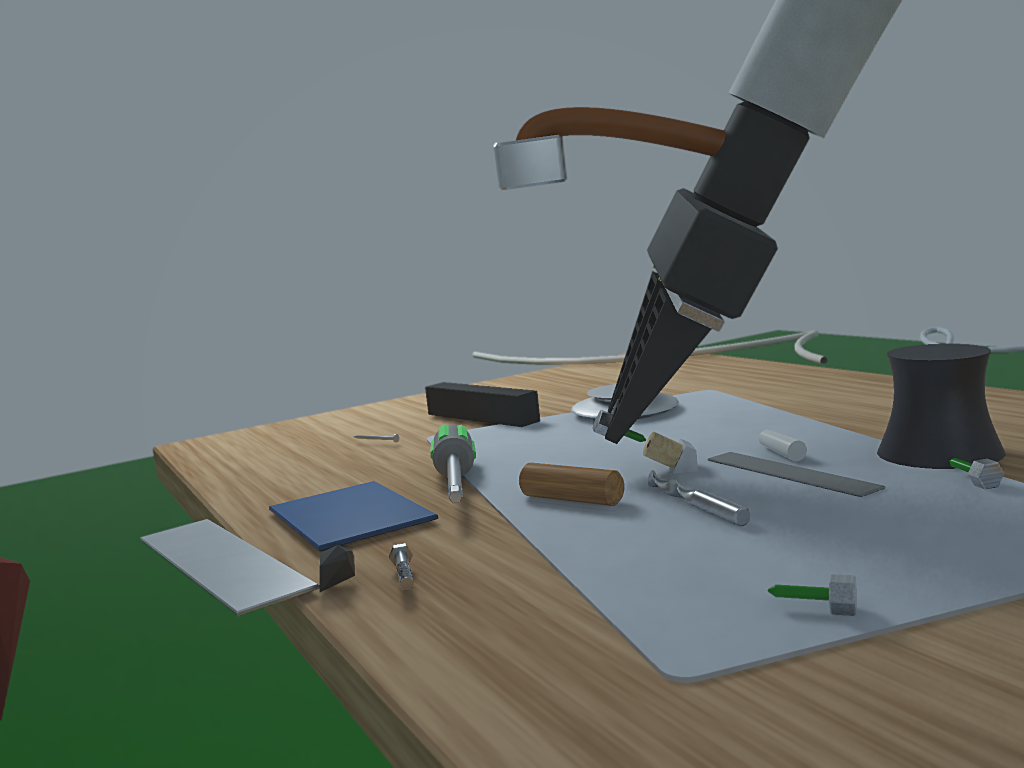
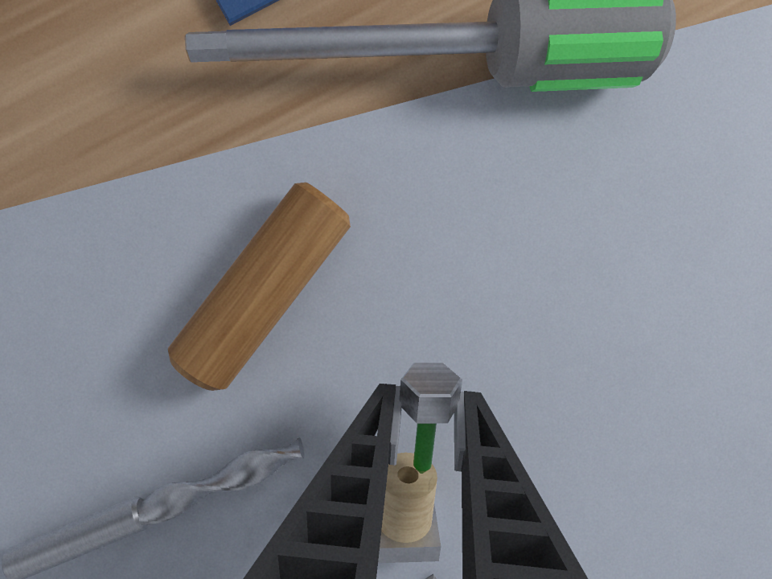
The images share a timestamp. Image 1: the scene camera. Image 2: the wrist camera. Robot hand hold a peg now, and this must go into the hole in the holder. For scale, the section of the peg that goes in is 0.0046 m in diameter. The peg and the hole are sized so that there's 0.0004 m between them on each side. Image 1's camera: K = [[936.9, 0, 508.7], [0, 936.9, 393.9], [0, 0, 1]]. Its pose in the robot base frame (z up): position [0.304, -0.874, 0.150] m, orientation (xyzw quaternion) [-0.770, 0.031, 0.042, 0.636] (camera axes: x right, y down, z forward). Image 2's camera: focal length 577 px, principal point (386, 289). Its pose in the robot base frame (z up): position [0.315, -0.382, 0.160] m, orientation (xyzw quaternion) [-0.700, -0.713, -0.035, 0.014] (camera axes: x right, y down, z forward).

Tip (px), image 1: (645, 440)
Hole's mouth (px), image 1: (648, 443)
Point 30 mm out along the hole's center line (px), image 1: (600, 422)
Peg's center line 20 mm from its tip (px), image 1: (613, 427)
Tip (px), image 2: (421, 472)
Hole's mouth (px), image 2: (408, 474)
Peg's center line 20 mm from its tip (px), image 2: (428, 411)
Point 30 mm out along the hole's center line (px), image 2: (415, 384)
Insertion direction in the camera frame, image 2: [-0.04, 0.85, 0.53]
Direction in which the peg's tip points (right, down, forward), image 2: [-0.05, 0.87, 0.50]
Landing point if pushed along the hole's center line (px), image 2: (421, 476)
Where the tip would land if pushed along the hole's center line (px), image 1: (648, 441)

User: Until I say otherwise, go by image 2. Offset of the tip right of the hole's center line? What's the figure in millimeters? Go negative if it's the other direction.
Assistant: 3.3

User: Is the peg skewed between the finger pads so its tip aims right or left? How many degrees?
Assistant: 0°

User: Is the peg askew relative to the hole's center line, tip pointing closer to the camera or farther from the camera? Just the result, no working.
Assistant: Closer

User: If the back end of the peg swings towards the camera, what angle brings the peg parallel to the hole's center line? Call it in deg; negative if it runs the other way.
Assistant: 2

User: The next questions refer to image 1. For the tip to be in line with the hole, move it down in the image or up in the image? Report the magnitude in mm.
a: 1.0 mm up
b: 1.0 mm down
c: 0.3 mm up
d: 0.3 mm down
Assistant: b

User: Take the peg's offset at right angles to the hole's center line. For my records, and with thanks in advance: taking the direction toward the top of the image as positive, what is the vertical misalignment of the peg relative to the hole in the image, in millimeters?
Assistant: +1.0 mm
